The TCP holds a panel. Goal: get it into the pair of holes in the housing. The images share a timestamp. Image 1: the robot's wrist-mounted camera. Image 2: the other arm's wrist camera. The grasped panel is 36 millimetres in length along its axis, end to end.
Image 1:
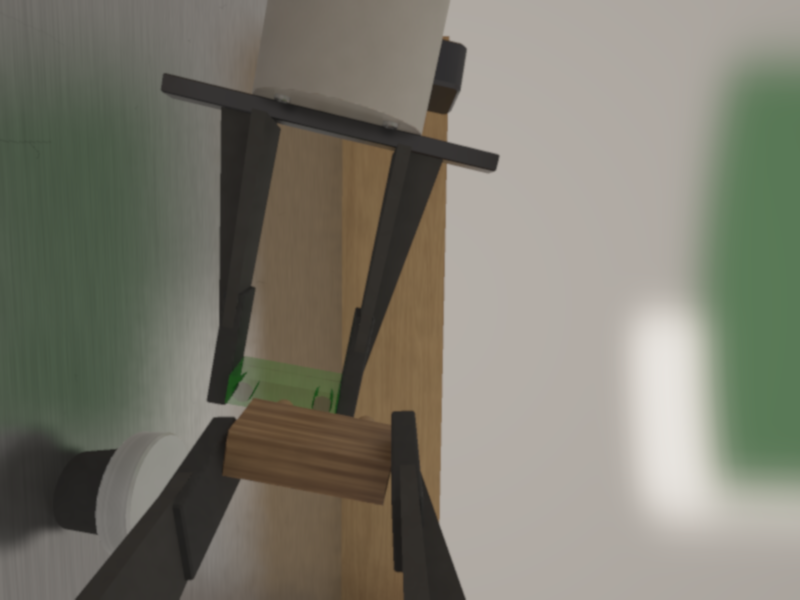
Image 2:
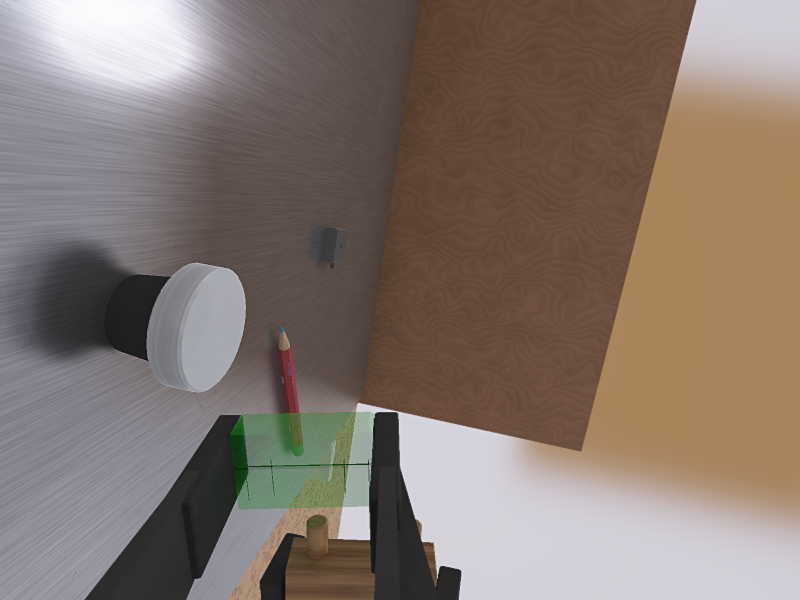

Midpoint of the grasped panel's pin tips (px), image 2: (364, 522)
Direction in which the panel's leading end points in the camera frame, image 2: [0.06, -0.96, -0.29]
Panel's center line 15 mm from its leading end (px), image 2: (362, 564)
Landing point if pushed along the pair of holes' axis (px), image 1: (327, 405)
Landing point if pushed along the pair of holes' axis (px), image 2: (363, 495)
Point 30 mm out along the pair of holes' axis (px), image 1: (266, 437)

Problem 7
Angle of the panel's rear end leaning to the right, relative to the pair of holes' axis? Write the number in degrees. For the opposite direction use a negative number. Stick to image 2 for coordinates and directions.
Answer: -4

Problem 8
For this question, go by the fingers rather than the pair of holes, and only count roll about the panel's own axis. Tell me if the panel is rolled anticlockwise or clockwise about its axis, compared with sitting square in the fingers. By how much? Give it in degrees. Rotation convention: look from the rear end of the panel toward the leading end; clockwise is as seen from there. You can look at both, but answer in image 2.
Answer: 14° clockwise
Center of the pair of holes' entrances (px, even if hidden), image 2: (309, 495)
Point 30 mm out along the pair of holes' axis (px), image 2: (315, 581)

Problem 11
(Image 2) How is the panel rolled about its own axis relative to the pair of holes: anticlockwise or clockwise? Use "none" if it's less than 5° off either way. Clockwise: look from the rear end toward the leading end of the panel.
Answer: none
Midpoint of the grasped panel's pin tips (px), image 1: (325, 416)

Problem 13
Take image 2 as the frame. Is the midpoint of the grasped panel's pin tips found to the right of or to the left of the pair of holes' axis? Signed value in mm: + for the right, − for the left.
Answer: 15.0

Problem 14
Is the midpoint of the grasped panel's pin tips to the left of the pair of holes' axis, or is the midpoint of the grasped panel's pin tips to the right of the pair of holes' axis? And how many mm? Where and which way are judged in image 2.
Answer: 15.0 mm right
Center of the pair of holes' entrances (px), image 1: (282, 399)
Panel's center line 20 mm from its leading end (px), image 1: (316, 442)
